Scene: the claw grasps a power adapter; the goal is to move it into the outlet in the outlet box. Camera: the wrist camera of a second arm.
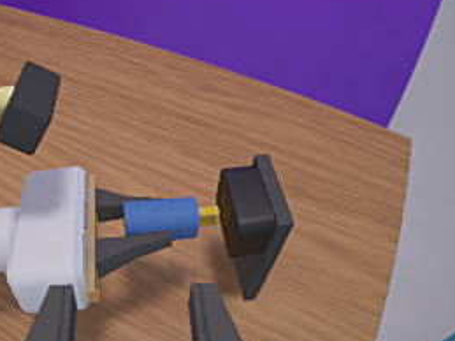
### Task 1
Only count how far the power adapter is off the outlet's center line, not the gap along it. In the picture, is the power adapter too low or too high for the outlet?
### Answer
It's too low in the picture.
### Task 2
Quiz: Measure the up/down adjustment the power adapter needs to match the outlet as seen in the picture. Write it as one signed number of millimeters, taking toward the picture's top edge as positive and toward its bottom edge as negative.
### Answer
+4.3 mm
